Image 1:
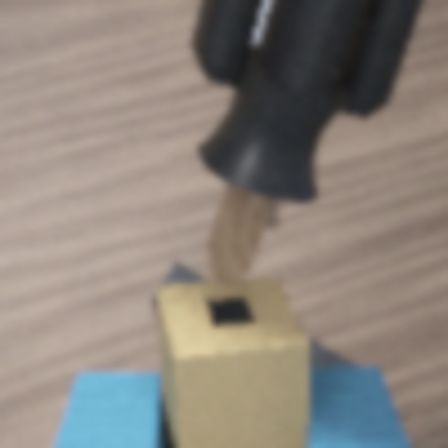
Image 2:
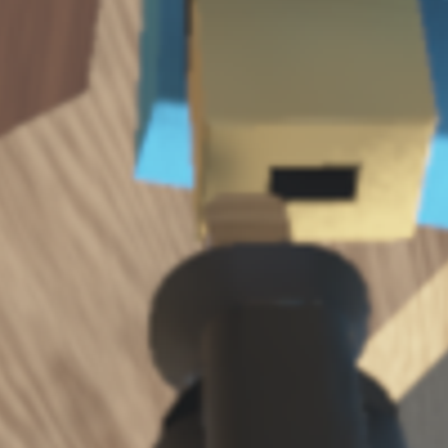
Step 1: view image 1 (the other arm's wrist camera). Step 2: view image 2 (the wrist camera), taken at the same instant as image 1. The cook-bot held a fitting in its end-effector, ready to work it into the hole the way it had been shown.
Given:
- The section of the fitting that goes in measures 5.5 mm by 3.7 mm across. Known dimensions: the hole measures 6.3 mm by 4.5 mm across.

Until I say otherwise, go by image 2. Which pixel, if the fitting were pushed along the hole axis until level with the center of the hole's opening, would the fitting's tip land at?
(239, 187)

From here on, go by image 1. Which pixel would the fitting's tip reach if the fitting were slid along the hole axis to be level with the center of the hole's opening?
(221, 290)

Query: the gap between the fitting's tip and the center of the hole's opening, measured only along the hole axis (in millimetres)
1.5

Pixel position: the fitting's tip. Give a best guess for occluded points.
(220, 278)

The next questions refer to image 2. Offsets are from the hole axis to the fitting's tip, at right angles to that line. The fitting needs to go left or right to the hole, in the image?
Right

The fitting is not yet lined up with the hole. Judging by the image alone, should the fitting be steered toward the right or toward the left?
Toward the right

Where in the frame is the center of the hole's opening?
(313, 184)

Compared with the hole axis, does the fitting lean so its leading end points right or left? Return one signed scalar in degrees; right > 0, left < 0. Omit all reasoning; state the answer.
-3.2

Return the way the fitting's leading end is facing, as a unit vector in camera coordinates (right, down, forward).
[-0.11, -0.44, 0.89]

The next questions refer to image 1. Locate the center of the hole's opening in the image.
(229, 311)

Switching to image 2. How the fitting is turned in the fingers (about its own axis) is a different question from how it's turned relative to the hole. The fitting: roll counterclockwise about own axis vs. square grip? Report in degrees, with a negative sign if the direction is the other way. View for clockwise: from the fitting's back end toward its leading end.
-1.5

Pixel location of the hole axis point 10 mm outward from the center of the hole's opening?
(326, 310)

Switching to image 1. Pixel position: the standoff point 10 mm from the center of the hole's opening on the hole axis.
(228, 224)

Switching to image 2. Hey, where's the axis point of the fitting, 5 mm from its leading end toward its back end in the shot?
(248, 250)

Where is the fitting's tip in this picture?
(241, 205)

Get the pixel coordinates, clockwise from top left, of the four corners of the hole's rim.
(269, 165), (362, 164), (355, 203), (264, 205)

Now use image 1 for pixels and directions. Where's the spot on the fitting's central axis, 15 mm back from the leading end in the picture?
(265, 150)

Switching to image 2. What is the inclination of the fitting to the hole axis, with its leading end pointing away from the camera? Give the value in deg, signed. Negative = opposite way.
18.3

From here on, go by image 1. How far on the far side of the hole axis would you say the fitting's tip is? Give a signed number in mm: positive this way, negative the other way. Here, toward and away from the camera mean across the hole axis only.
4.9

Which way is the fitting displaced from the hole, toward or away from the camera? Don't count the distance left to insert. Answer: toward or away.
away
